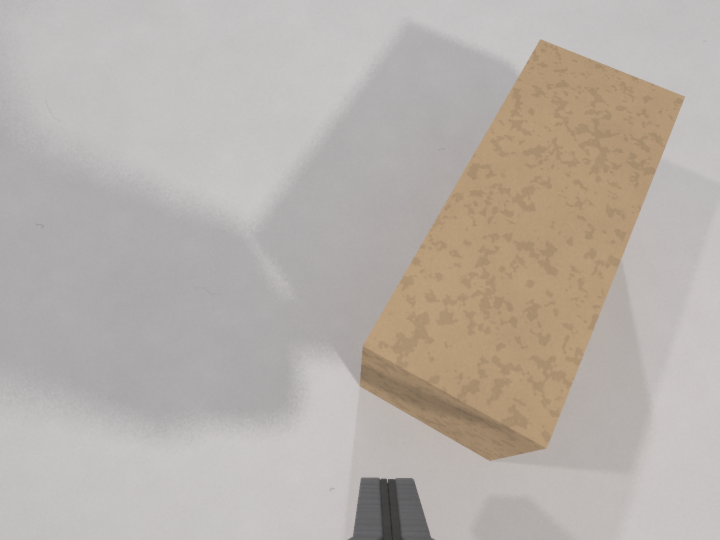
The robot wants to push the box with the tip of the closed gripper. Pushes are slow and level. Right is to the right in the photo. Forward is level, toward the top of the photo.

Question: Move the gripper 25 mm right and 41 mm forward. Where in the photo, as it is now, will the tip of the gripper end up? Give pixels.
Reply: (460, 362)

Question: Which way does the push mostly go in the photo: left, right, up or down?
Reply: up

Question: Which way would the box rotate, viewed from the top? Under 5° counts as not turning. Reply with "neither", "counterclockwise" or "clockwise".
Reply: neither
